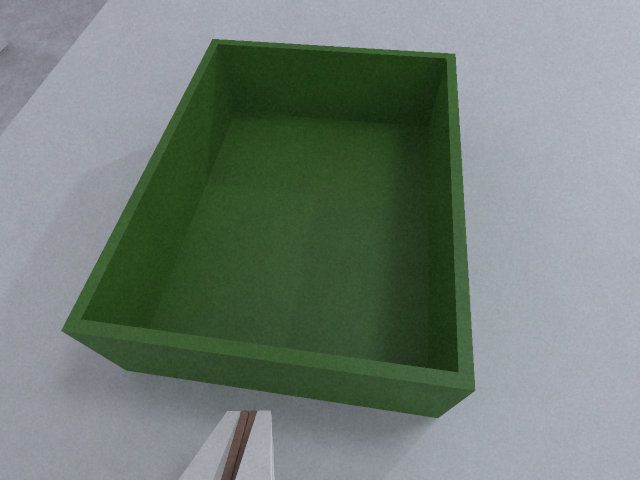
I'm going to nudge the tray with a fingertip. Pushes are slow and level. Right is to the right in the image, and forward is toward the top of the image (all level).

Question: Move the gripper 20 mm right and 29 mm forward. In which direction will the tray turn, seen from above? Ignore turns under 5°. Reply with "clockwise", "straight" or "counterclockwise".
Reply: counterclockwise

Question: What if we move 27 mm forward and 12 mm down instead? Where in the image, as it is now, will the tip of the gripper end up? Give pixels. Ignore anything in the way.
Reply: (265, 350)

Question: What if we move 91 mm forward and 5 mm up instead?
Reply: (271, 172)

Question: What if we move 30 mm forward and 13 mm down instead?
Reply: (266, 341)

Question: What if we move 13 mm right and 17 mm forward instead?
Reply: (300, 369)
